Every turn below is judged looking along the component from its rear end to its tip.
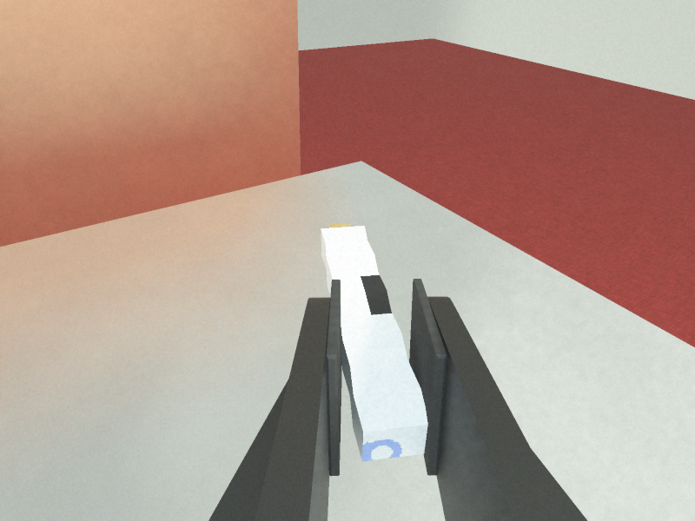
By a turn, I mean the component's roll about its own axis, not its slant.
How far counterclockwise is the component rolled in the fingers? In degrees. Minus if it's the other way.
-1
